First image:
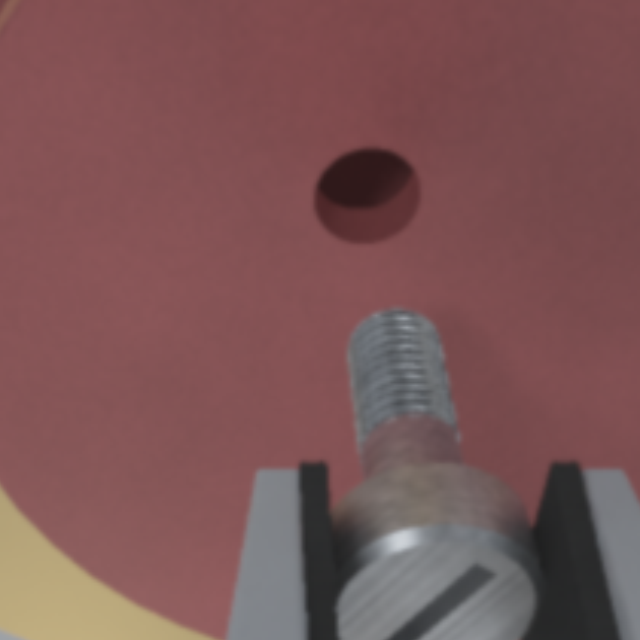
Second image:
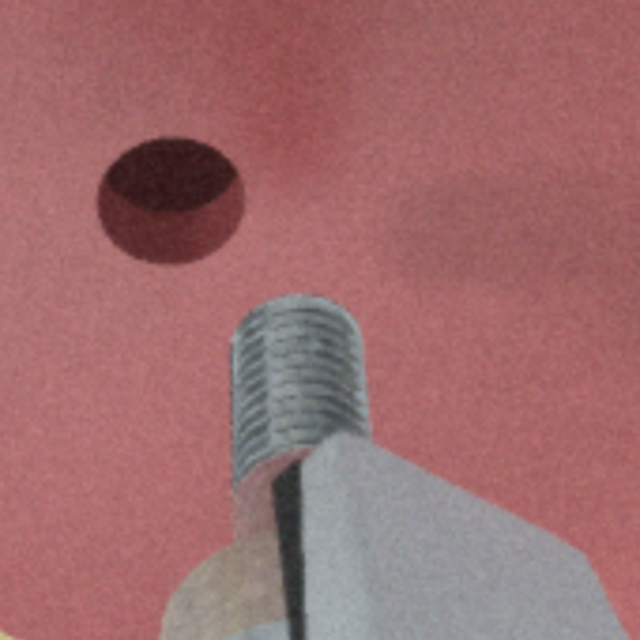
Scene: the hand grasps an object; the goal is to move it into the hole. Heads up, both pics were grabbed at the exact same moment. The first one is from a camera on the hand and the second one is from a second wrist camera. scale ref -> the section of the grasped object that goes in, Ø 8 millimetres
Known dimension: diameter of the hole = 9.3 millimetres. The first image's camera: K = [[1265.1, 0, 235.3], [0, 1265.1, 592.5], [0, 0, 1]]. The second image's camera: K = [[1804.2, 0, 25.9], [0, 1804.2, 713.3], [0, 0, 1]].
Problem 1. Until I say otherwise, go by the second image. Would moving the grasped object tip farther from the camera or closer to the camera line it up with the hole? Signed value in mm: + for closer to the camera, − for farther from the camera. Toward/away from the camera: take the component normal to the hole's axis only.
3
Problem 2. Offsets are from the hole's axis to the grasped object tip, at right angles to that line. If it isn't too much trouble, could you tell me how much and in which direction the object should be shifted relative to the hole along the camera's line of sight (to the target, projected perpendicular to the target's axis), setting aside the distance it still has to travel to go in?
3 mm toward the camera
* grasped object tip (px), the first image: [393, 344]
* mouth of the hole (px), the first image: [367, 197]
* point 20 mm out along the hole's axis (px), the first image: [385, 339]
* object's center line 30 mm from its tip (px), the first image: [433, 605]
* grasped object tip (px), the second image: [295, 345]
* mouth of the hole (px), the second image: [170, 203]
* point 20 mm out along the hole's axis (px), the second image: [170, 414]
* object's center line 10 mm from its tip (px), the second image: [301, 456]
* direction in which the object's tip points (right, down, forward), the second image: [0.06, -0.75, 0.66]
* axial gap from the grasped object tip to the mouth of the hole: 11 mm
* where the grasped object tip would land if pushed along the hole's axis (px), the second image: [288, 238]
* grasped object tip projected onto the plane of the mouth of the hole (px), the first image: [383, 273]
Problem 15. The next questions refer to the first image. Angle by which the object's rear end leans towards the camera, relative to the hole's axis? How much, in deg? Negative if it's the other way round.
1
